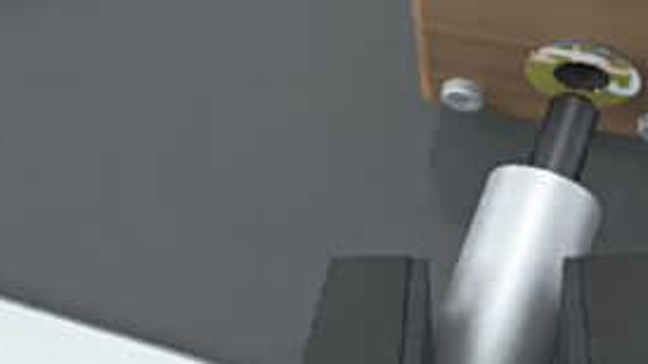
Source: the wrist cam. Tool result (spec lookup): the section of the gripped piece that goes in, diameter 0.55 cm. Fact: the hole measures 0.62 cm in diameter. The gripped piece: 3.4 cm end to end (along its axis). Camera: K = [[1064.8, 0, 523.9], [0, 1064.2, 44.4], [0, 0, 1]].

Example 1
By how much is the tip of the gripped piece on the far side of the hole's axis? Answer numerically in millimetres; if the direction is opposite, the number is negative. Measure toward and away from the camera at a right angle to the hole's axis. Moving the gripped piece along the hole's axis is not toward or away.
2
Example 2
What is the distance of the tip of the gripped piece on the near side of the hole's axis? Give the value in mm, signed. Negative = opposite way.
-2
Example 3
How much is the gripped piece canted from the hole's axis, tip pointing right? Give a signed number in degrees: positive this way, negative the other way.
8
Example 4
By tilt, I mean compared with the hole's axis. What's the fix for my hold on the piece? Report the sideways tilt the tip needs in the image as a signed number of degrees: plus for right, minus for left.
-8°
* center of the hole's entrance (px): (582, 76)
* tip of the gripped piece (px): (577, 101)
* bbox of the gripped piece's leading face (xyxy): [559, 91, 594, 111]
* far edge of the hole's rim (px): (579, 91)
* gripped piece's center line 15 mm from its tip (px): (532, 231)
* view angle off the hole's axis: 60 degrees
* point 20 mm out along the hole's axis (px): (551, 259)
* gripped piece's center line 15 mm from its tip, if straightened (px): (554, 235)
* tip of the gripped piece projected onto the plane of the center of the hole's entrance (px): (579, 88)
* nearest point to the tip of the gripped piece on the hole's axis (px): (579, 90)
